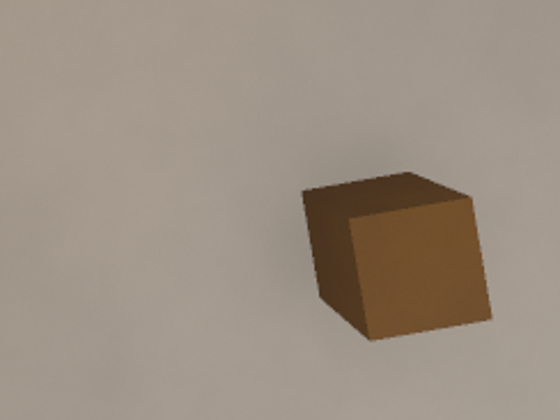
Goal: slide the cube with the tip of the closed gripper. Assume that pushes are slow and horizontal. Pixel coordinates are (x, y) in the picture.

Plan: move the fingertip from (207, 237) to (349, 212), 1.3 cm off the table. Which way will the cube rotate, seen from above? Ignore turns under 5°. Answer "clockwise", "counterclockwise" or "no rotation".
clockwise
